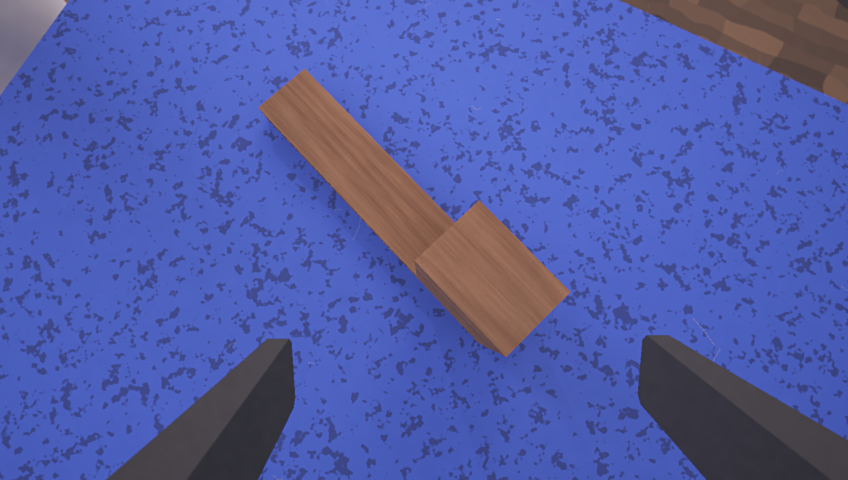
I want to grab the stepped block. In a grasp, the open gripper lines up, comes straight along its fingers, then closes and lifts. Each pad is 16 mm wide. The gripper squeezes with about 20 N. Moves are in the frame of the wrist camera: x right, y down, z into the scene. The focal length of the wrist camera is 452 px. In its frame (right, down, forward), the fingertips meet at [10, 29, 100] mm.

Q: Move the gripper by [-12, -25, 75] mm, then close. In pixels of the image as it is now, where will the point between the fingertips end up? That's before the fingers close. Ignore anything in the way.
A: [416, 249]

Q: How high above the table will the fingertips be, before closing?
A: 48 mm

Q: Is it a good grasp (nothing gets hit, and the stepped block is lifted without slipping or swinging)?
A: No

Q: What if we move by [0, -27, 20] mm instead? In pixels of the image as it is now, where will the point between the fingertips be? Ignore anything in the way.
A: [459, 244]

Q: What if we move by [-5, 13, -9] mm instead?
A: [446, 443]

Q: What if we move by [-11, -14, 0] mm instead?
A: [418, 303]

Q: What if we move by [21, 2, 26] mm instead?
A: [535, 350]

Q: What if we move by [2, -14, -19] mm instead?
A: [488, 323]

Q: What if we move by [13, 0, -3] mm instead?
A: [526, 372]

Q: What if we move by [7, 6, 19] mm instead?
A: [486, 370]
